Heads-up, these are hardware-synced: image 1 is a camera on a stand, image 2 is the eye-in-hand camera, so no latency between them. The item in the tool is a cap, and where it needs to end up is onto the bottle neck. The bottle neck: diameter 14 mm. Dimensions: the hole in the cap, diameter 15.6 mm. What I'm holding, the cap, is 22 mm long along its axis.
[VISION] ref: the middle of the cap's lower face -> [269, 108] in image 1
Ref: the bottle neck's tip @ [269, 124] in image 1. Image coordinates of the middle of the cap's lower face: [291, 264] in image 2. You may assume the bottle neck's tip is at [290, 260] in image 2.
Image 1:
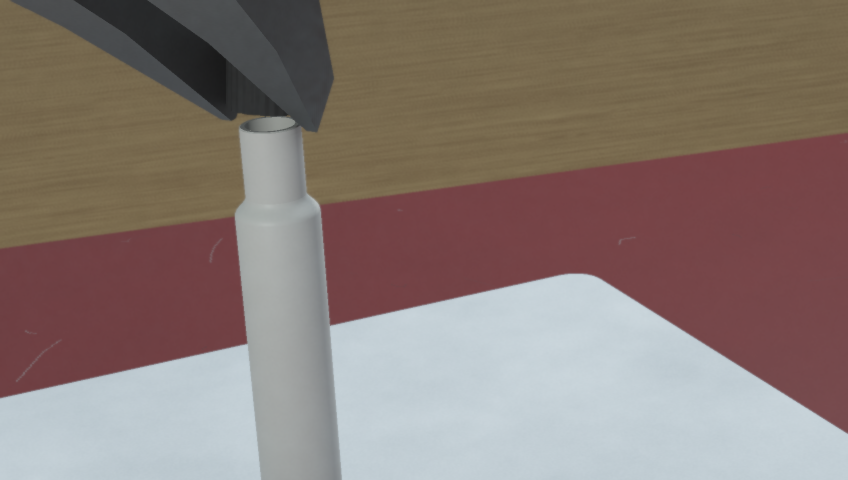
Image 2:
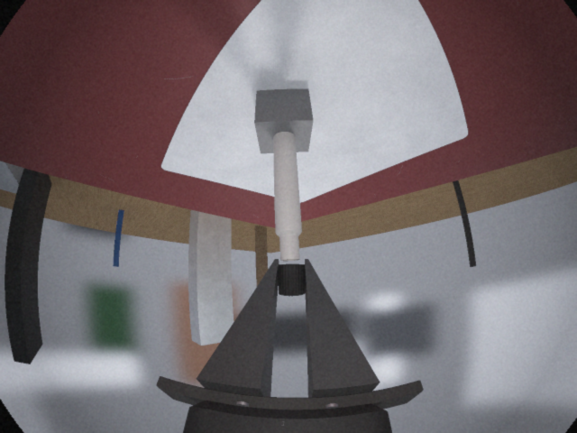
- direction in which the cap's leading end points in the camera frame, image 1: [-0.04, 0.96, 0.26]
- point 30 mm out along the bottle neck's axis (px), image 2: [292, 301]
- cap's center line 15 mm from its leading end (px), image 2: [291, 284]
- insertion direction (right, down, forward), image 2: [-0.06, -0.96, 0.27]
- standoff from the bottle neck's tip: 3 mm
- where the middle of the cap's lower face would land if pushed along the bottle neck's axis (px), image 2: [291, 260]
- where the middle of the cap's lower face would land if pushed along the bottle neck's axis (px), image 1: [270, 122]
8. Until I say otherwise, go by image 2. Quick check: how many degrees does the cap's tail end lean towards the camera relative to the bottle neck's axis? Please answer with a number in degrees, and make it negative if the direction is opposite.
-7
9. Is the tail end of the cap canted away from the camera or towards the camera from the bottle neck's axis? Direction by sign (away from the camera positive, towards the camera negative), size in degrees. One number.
7
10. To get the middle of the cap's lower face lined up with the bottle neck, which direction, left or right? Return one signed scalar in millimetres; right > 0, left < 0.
-1
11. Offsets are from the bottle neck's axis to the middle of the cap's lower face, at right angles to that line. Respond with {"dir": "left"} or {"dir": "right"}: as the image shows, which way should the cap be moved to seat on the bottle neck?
{"dir": "left"}
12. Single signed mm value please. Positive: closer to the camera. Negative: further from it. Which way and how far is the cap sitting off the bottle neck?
-2
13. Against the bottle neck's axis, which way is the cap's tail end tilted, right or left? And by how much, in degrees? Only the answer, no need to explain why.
3° left
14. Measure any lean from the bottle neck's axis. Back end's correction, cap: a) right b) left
a
